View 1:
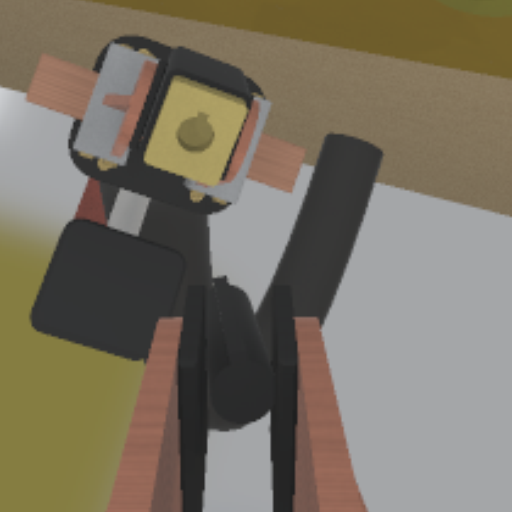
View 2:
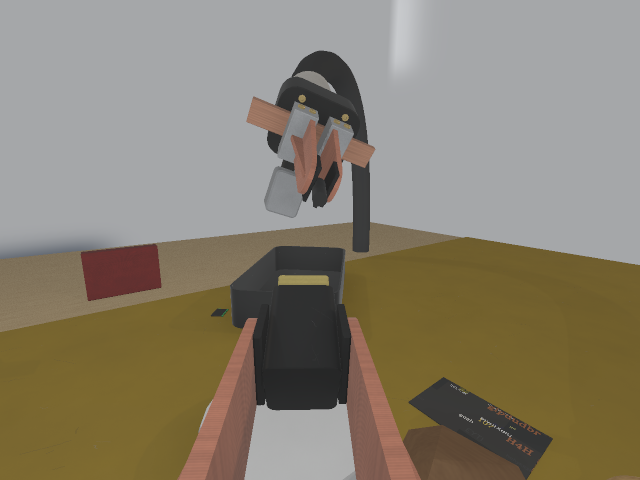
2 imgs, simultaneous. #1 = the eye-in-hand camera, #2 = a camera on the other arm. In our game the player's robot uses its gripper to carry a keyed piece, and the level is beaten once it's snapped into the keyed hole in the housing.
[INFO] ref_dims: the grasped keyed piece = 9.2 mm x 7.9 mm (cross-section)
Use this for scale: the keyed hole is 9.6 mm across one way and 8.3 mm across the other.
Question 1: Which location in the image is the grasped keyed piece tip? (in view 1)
[225, 309]
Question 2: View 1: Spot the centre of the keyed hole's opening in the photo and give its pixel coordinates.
[195, 135]
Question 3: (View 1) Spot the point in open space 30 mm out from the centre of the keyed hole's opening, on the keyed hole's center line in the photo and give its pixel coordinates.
[194, 181]
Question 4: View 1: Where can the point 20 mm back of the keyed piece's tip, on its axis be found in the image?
[239, 373]
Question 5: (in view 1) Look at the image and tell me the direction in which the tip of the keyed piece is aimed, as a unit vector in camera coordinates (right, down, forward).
[-0.15, -0.17, 0.97]
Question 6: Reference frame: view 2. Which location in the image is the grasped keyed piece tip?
[319, 199]
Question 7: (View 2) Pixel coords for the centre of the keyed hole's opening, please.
[303, 295]
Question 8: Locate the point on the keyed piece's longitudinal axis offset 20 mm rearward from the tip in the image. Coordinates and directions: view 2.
[318, 186]
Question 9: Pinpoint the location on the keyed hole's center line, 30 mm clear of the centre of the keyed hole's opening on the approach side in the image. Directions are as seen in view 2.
[304, 245]
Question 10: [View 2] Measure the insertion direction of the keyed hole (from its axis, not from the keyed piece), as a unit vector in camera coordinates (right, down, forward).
[0.03, 0.60, -0.80]
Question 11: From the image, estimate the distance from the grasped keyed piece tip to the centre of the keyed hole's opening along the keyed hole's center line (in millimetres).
60 mm
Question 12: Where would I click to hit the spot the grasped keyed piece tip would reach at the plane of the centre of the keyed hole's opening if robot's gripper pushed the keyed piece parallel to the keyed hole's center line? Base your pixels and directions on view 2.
[324, 281]
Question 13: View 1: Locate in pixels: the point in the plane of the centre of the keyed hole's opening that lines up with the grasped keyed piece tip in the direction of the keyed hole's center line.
[216, 174]
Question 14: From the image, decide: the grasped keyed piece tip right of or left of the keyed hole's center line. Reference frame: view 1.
Right
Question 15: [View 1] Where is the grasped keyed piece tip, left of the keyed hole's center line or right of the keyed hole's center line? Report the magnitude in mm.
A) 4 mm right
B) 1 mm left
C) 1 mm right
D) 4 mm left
A
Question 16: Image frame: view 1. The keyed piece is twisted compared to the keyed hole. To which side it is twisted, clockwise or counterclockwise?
Counterclockwise
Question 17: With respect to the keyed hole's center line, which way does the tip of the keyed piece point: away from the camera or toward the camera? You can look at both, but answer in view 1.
Away
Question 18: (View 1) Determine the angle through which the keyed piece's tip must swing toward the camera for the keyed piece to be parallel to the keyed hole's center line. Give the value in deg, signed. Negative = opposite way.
7
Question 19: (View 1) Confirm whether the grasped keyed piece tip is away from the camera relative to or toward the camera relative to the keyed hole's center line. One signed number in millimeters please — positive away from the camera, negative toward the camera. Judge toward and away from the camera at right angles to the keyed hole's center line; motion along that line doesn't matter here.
10
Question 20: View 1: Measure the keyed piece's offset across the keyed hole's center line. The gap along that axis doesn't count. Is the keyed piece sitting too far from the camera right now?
Yes
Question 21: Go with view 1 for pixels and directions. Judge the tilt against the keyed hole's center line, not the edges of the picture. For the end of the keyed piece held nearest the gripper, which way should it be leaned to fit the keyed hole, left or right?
left
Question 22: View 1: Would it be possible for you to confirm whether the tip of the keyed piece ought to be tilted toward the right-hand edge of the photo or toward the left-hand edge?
It ought to be tilted toward the right-hand edge.
